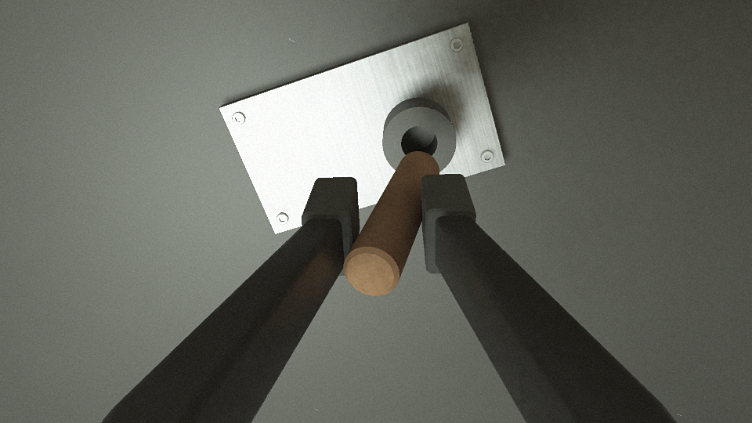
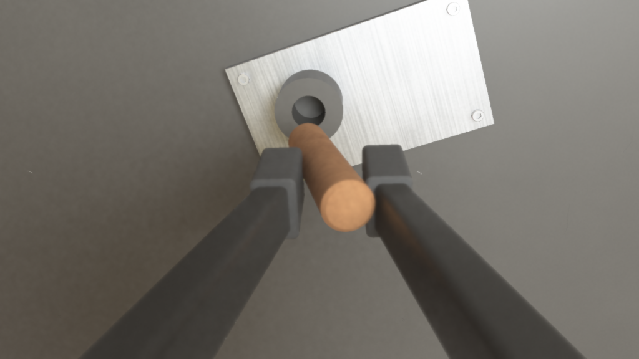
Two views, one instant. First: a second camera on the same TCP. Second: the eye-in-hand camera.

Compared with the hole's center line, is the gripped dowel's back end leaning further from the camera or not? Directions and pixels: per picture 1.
Yes

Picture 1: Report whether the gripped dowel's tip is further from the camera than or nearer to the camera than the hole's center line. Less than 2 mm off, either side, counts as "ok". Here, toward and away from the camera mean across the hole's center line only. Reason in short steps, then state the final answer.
Picture 1: leading end at [419, 169], hole at [419, 143]
Picture 2: leading end at [306, 141], hole at [308, 112]
Let g be the gap along the axis, d the offset away from picture 1's camera, and s the offset to the right in picture 1
s ≈ -0.8 mm
In picture 1 it looks 7.1 mm out along the axis: 0.28 g + 0.96 d + 0.01 s = 7.1
In picture 2 it looks 8.6 mm out along the axis: 0.28 g - 0.91 d + 0.31 s = 8.6
Solving: g = 28.6 mm, d = -0.9 mm
Final answer: ok

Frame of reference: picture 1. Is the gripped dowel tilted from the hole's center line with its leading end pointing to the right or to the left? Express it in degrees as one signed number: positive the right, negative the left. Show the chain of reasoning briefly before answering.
Leading end at [419, 169]
50 mm back along its center line: [375, 263]
If it were straight, that would be at [429, 251]
The difference has a component of 55.4 px to the left
At about 4.97 px/mm, that's 55.4 / 4.97 = 11.1 mm
Its back end leans asin(11.1 / 50) = 13° that way, so its leading end points to the right
Final answer: 13

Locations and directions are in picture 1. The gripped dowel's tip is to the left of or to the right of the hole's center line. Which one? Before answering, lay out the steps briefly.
Leading end at [419, 169], hole at [419, 143]
Gap along the axis ≈ 28.4 mm
Pushed straight in, it lands at [416, 140]
Its miss has a component of 2.5 px to the left
Scale that way ≈ 3.09 px/mm
Offset = 2.5 / 3.09 = 0.8 mm
Final answer: Left

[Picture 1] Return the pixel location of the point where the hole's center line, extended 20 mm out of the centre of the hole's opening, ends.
[421, 162]

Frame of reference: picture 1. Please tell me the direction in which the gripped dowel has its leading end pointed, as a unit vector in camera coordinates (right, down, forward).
[0.25, -0.45, 0.86]

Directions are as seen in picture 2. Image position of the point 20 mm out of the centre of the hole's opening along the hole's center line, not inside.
[305, 129]

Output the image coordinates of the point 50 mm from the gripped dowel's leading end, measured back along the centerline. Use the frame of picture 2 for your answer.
[344, 200]

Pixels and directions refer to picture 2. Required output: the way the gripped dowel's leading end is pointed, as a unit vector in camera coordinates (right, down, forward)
[-0.18, -0.32, 0.93]

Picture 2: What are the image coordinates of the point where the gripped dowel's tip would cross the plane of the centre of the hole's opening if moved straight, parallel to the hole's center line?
[311, 114]

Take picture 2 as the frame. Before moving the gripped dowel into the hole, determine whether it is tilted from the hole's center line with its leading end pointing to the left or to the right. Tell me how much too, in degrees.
Left, 11°

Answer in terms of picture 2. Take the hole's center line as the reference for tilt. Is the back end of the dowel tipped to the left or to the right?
right

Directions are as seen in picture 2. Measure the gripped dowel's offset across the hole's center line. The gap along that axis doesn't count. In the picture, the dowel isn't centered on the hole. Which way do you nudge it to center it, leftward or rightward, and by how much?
Leftward, 1.1 mm

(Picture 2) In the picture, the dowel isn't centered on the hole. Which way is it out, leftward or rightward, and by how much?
Rightward, 1.1 mm
